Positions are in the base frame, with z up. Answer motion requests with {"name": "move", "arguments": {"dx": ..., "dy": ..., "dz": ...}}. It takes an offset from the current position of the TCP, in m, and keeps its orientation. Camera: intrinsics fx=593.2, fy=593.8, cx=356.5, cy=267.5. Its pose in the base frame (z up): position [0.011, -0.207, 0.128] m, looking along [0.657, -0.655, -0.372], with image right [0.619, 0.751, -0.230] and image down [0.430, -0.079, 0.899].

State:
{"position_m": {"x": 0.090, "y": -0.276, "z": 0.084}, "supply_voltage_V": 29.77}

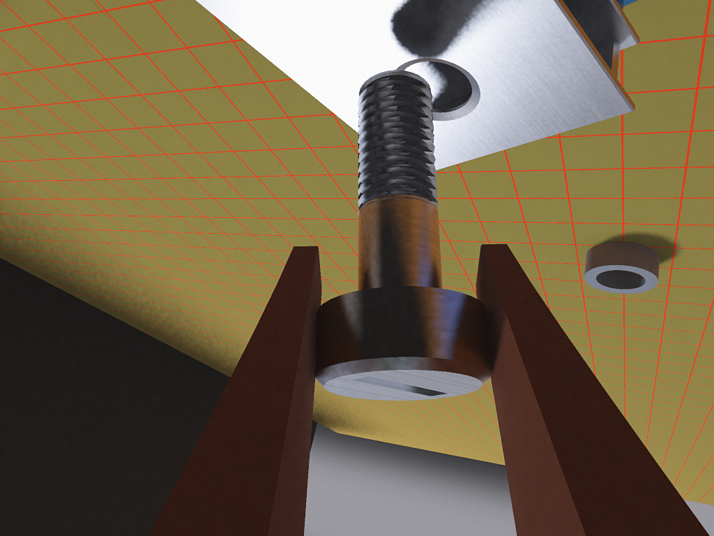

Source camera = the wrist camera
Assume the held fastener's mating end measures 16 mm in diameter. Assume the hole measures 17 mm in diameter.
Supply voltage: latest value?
29.77 V
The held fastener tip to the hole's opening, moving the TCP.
{"name": "move", "arguments": {"dx": 0.011, "dy": 0.001, "dz": -0.009}}
